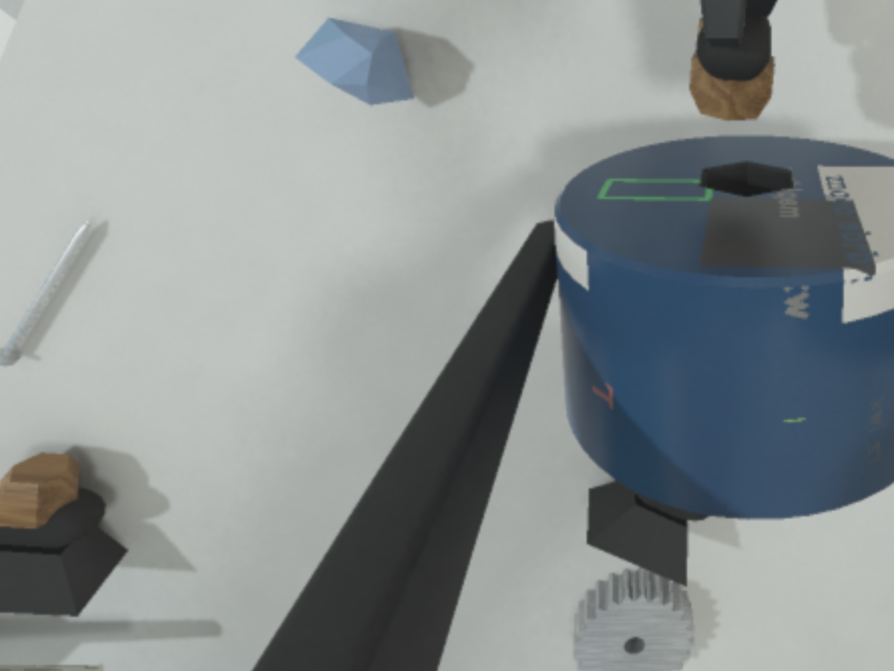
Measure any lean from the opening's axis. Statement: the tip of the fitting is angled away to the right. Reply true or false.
false
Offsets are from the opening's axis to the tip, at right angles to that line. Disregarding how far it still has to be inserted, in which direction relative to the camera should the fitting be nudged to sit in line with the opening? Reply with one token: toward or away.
toward
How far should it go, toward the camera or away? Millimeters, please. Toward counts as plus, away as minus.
+4 mm
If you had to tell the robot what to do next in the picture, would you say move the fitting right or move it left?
I'd say move it right.
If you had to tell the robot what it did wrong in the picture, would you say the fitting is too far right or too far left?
I'd say it's too far left.
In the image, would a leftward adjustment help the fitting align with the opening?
No
